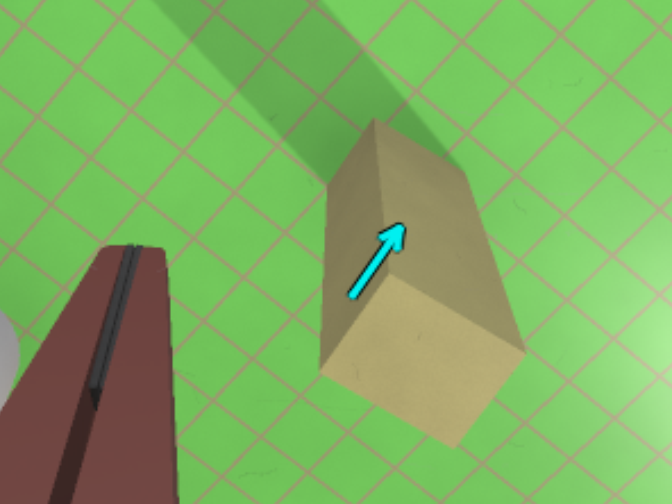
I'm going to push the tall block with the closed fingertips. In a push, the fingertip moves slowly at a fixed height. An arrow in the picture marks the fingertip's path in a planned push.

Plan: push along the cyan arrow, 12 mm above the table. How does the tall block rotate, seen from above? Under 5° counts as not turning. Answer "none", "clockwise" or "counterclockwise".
counterclockwise
